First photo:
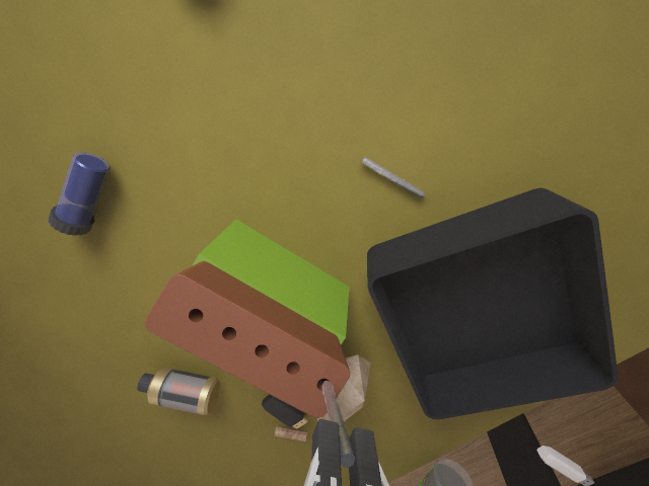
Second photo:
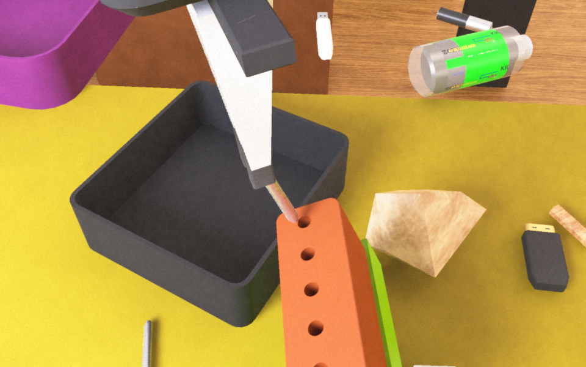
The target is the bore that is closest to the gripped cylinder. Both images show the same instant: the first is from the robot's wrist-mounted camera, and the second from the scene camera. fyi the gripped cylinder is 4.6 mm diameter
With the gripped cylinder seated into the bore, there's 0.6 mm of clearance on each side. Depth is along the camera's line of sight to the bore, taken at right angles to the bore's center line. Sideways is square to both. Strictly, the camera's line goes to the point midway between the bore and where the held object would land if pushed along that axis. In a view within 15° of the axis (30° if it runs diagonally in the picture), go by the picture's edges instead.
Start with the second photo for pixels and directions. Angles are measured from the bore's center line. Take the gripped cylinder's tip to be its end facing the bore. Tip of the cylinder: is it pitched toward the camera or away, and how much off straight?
Toward, 3°
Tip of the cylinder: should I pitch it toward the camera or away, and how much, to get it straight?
Away, 3°
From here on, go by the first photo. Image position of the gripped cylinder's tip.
(326, 383)
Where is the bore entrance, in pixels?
(323, 384)
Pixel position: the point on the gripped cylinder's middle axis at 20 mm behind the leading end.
(334, 413)
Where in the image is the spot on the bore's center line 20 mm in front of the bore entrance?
(328, 413)
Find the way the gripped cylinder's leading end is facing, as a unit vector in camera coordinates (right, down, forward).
[-0.14, -0.12, 0.98]
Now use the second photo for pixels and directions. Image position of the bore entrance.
(304, 221)
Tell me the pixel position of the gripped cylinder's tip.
(295, 220)
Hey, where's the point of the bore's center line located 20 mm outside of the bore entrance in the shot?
(284, 192)
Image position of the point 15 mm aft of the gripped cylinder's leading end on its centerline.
(279, 196)
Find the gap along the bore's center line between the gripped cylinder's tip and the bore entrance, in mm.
3.4 mm
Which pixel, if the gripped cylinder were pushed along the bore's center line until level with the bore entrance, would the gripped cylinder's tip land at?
(298, 225)
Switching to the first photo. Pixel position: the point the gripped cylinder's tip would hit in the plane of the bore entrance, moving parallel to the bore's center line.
(325, 379)
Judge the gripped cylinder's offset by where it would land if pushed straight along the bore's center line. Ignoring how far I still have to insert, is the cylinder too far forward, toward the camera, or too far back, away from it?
It's too far forward.
